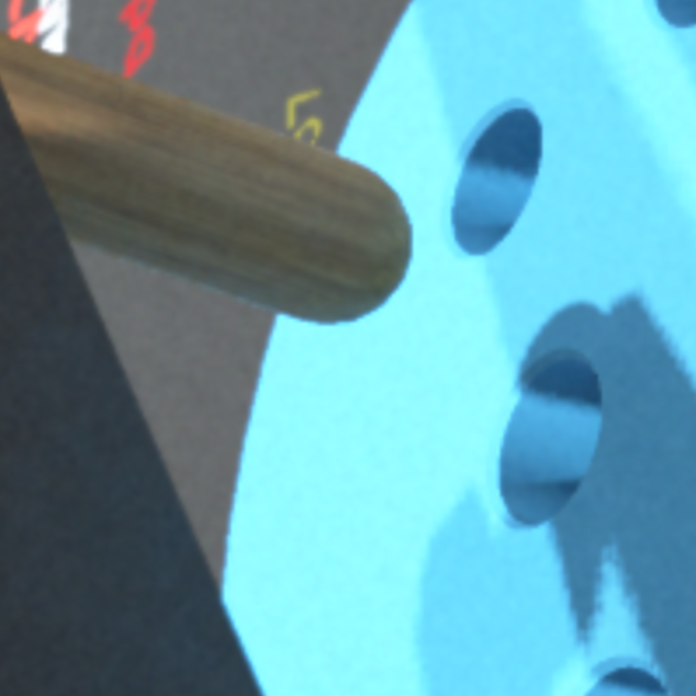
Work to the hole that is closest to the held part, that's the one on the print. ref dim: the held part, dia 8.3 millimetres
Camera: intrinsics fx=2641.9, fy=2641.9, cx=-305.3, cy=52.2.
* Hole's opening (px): (542, 438)
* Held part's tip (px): (397, 265)
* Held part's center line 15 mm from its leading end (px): (127, 169)
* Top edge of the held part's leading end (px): (410, 229)
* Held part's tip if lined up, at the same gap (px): (371, 376)
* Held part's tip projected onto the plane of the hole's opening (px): (565, 328)

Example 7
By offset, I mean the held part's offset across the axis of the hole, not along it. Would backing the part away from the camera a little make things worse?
Yes

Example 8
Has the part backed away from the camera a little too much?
Yes

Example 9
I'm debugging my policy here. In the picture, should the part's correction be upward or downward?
Downward
